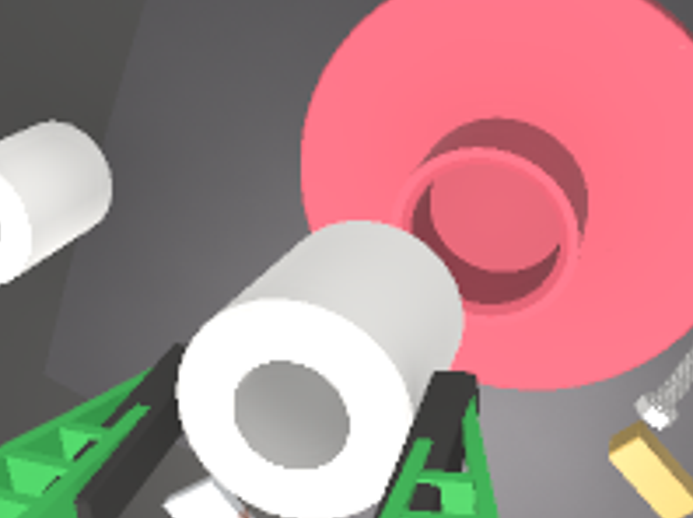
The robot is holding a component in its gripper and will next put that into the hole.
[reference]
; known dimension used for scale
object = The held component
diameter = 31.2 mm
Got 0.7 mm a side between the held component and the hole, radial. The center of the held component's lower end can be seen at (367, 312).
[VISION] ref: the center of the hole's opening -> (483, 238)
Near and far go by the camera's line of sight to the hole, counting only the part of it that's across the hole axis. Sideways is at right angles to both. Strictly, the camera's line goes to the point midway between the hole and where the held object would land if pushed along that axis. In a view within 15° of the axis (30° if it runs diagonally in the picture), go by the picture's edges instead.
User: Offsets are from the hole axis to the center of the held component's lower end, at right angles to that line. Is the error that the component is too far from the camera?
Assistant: No

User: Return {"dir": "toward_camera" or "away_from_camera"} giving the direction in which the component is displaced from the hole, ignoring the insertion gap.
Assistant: {"dir": "toward_camera"}

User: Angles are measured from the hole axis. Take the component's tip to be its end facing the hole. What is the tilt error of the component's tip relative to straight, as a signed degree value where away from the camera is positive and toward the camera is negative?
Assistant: +5°

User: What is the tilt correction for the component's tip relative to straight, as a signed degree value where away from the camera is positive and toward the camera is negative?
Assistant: -5°
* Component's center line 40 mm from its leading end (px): (301, 402)
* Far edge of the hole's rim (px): (449, 297)
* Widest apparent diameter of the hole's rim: 153 px
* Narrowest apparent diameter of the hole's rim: 138 px
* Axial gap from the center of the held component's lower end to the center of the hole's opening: 64 mm
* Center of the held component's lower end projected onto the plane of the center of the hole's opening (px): (442, 197)
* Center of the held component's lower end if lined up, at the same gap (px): (422, 365)
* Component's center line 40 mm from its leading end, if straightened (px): (293, 424)
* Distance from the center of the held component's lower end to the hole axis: 12 mm
